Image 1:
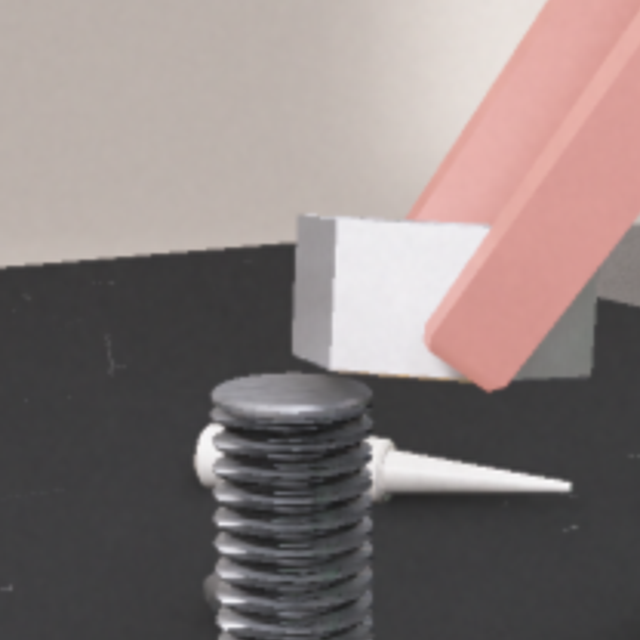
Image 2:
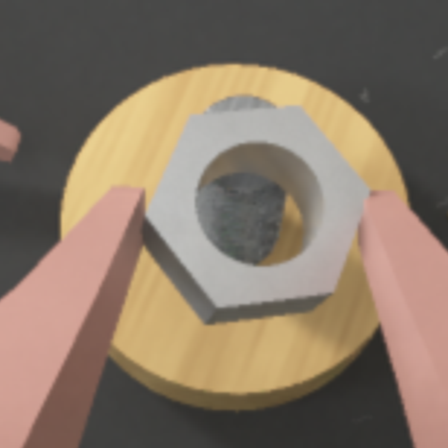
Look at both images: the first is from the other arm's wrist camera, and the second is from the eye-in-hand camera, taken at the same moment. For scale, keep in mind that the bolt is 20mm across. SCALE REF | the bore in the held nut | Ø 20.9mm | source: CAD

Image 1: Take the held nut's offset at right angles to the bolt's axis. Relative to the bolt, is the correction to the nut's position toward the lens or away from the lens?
Toward the lens
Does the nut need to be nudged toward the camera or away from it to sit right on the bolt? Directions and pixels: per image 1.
Toward it
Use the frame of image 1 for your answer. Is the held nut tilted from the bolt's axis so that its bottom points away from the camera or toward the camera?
Toward
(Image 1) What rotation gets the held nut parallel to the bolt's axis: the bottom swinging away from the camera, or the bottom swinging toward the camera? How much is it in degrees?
Away, 6.7°
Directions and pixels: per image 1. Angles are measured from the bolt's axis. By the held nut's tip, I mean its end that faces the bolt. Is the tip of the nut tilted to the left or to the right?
The tip is tilted to the left.
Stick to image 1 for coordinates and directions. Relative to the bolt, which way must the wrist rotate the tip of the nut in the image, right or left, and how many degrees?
Right, 3.0 degrees
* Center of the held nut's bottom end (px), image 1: (438, 366)
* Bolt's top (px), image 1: (291, 389)
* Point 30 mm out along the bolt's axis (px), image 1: (288, 132)
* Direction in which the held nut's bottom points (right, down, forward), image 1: [-0.06, 0.98, 0.17]
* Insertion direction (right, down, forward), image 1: [-0.01, 0.96, 0.28]
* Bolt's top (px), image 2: (244, 141)
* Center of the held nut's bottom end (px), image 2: (244, 229)
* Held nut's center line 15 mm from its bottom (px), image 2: (258, 206)
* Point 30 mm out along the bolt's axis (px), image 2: (251, 67)
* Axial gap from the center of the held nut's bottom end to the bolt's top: 2 mm
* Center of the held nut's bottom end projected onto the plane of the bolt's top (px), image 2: (243, 233)
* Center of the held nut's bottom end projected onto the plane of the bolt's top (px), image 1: (438, 385)
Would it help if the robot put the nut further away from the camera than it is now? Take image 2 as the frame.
Yes
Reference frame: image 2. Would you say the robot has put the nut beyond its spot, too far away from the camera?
No
